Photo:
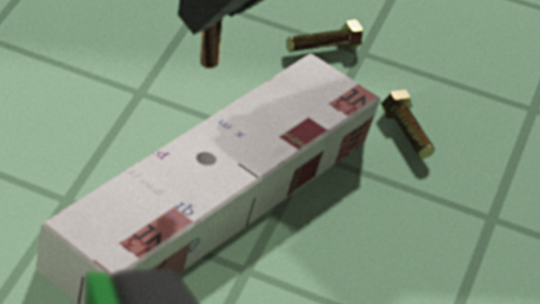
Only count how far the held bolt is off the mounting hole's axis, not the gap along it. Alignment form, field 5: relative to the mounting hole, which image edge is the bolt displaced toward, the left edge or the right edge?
Left edge
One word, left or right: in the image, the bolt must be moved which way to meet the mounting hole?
right
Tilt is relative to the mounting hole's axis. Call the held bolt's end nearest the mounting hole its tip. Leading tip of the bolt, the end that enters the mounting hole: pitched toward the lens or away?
Away
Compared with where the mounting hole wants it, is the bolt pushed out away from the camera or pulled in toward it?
Pushed out
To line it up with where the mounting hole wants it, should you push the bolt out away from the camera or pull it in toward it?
Pull in
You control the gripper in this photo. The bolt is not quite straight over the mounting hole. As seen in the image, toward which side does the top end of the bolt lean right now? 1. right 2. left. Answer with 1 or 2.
2
